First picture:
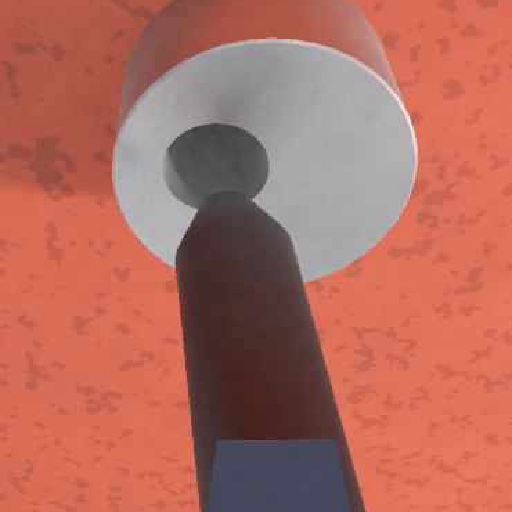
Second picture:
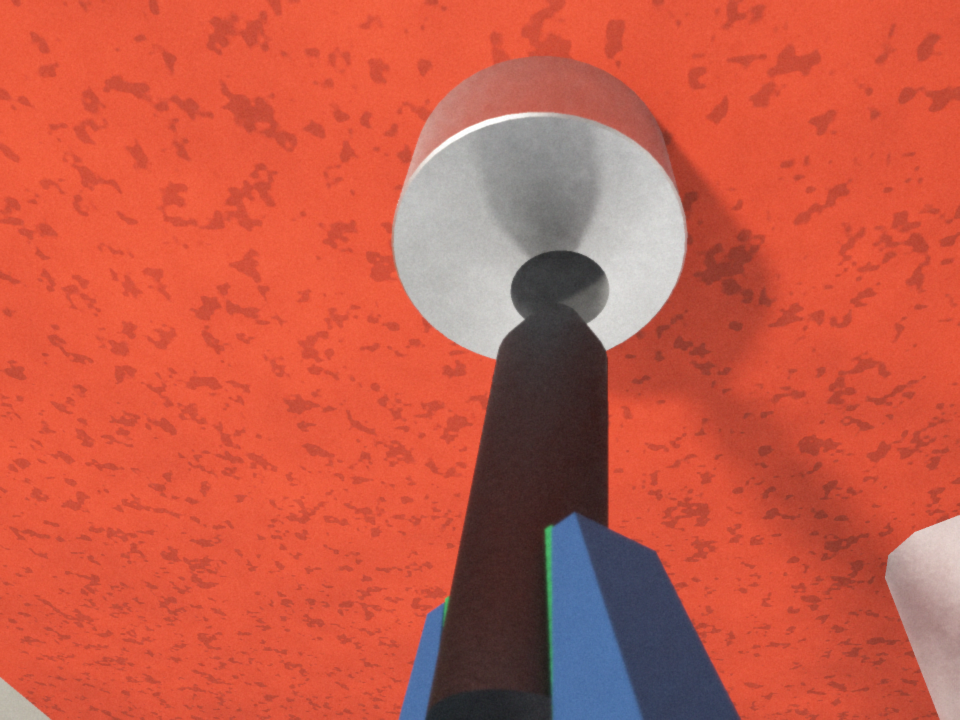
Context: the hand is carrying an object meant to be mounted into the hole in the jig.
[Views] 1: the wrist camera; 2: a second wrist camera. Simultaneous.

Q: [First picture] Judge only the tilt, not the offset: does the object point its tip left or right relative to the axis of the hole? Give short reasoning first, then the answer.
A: Tip at [226, 213]
50 mm back along its center line: [256, 373]
If it were straight, that would be at [233, 373]
The difference has a component of 22.5 px right
At about 5.11 px/mm, that's 22.5 / 5.11 = 4.4 mm
Its back end leans asin(4.4 / 50) = 5° that way, so its tip points left
=> Left

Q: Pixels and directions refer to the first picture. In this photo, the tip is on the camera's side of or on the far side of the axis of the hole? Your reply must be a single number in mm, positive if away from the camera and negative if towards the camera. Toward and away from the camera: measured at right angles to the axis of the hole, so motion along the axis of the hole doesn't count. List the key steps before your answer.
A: The first picture: tip at [226, 213], hole at [215, 169]
The second picture: tip at [555, 325], hole at [559, 292]
Let g be the gap along the axis, d the offset away from the first picture's camera, and s the offset to the right in the first picture
s ≈ 2.2 mm
In the first picture it looks 10.7 mm out along the axis: 0.58 g + 0.82 d - 0.01 s = 10.7
In the second picture it looks 8.7 mm out along the axis: 0.58 g - 0.59 d - 0.55 s = 8.7
Solving: g = 17.7 mm, d = 0.6 mm
=> 0.6
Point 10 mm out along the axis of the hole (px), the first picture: [216, 193]
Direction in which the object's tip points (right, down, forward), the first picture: [-0.11, -0.69, 0.72]
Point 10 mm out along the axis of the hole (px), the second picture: [560, 313]
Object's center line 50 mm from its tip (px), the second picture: [542, 461]
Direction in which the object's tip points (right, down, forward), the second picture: [0.14, -0.61, 0.78]
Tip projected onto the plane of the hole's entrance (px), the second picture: [555, 286]
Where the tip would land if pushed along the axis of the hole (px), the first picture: [224, 171]

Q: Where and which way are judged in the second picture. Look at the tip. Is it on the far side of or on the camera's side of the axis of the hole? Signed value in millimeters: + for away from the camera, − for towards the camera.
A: -2.0

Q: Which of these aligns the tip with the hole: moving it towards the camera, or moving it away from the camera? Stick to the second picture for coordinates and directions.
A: Away
